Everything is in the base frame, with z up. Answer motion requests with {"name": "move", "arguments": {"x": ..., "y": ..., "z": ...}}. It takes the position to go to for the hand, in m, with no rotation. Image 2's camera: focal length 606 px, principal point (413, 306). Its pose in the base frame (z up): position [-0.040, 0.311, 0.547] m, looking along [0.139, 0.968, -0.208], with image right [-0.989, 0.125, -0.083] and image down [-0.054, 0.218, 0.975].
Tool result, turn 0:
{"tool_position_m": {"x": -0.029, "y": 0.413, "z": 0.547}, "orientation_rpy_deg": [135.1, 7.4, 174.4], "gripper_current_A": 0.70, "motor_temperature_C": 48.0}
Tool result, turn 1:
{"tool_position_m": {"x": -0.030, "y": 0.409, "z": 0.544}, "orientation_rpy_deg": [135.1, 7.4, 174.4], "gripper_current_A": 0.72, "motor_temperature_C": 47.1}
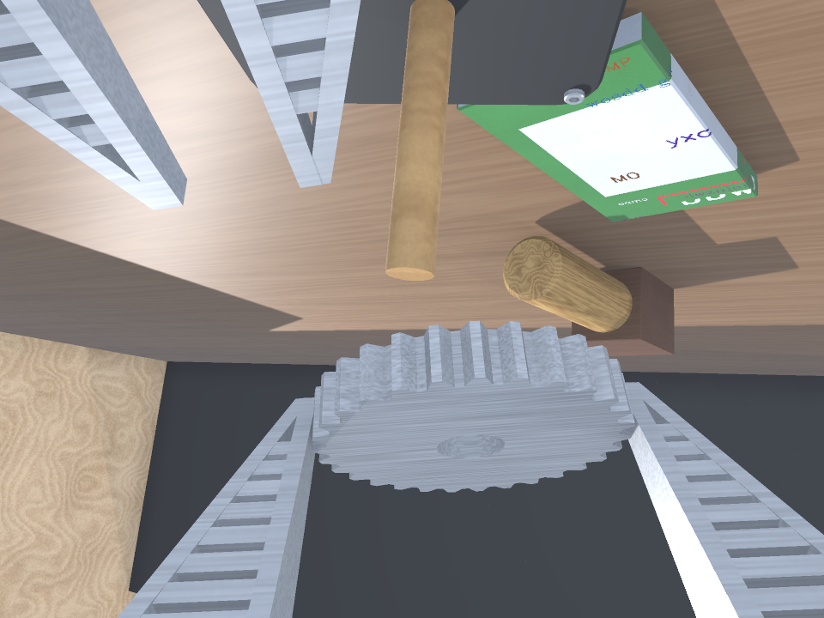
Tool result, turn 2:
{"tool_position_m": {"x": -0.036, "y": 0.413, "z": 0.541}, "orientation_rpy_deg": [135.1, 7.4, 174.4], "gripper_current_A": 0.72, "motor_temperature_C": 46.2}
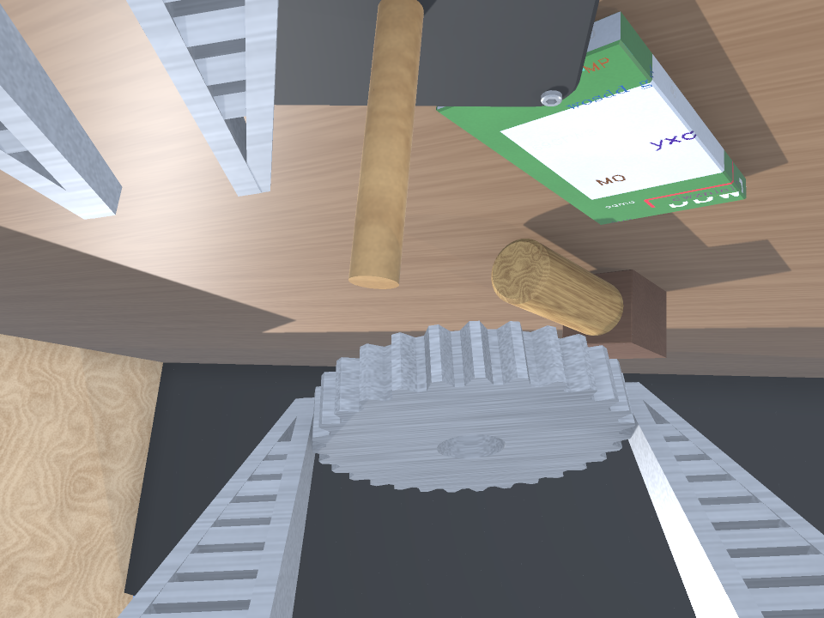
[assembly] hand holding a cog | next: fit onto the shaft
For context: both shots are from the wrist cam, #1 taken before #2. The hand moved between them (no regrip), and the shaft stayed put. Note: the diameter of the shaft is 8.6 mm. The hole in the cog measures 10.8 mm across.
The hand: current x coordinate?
-0.036

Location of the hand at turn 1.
{"x": -0.030, "y": 0.409, "z": 0.544}
